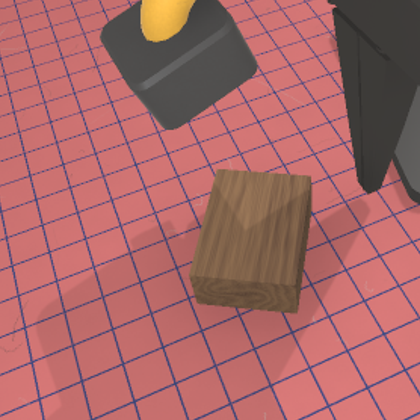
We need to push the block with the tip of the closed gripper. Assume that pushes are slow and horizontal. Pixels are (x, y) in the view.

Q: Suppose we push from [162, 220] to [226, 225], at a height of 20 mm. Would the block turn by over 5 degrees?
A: No
